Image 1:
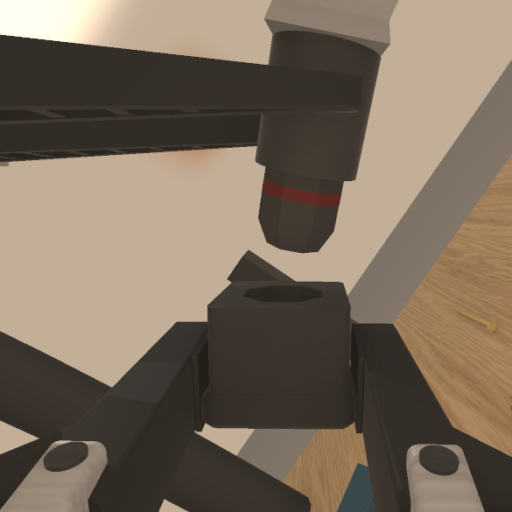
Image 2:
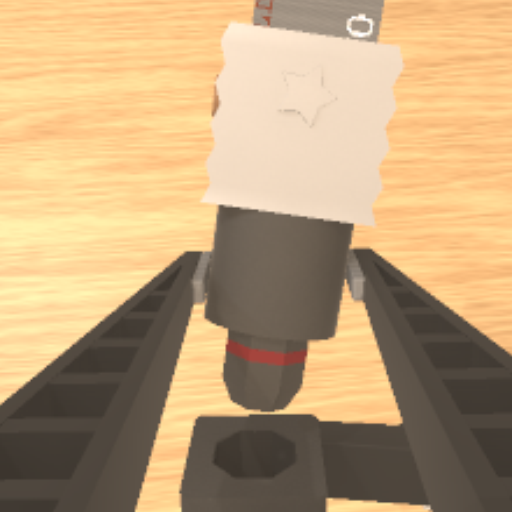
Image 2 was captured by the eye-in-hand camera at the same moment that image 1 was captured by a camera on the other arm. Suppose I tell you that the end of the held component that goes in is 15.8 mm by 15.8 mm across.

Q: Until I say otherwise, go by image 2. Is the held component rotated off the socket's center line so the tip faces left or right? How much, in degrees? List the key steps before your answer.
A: Tip at (258, 400)
50 mm back along its center line: (295, 152)
If it were straight, that would be at (250, 152)
The difference has a component of 46.6 px right
At about 5.48 px/mm, that's 46.6 / 5.48 = 8.5 mm
Its back end leans asin(8.5 / 50) = 10° that way, so its tip points left
Answer: Left, 10 degrees
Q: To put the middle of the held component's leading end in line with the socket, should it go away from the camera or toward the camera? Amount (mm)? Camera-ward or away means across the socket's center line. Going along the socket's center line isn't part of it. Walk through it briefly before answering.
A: Image 2: tip at (258, 400), socket at (254, 451)
Image 1: tip at (293, 244), socket at (283, 292)
Let g be the gap along the axis, d the offset away from image 2's camera, and s the offset to the right in image 2
s ≈ 1.1 mm
In image 2 it looks 10.0 mm out along the axis: 0.81 g + 0.59 d = 10.0
In image 1 it looks 2.0 mm across the axis (right is positive): 1.0 d - 0.03 s = 2.0
Solving: g = 10.9 mm, d = 2.0 mm
Answer: Toward, 2.0 mm
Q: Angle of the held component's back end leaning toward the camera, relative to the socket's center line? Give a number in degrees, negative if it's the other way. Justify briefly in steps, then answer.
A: If it were straight, the held component would be seen about 59° from end-on
It's seen about 69° from end-on
Its back end leans 69 - 59 = 10° away from the camera, so its tip points toward the camera
Answer: -10
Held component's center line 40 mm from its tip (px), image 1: (328, 42)
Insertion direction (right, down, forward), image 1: [-0.01, 0.99, 0.13]
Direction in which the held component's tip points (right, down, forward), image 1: [-0.18, 0.94, 0.29]
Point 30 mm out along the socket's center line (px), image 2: (250, 318)
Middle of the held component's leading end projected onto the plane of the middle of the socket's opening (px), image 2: (259, 445)
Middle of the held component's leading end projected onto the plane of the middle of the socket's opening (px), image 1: (292, 294)
